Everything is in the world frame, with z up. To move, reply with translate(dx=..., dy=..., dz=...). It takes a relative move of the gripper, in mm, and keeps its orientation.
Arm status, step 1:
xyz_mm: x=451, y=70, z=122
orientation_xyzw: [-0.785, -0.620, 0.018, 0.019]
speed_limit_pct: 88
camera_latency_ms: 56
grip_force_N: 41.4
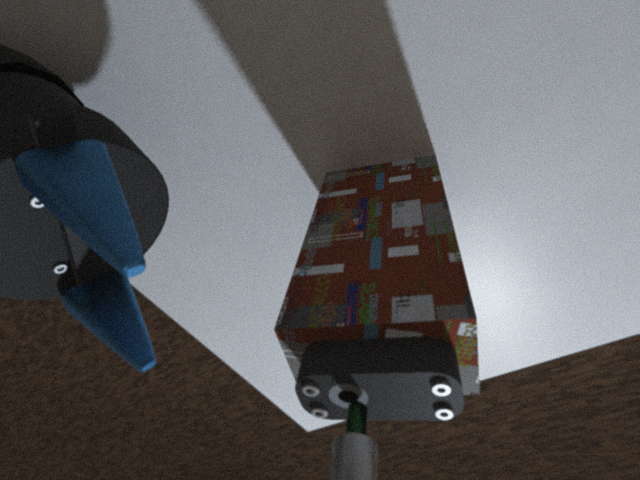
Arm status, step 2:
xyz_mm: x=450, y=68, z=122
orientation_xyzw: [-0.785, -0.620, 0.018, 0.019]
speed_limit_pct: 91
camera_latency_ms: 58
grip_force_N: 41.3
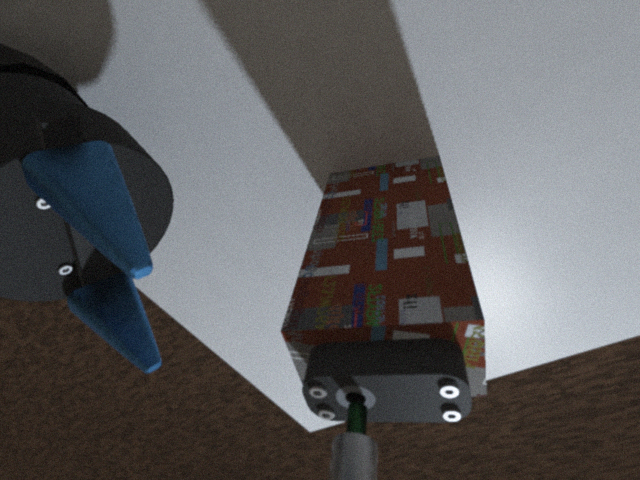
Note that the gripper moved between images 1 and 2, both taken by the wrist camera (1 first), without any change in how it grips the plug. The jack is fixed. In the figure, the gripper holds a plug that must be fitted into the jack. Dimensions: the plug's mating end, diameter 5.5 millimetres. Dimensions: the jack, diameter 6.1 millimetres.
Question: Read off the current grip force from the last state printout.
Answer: 41.3 N
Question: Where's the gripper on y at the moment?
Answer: 68 mm
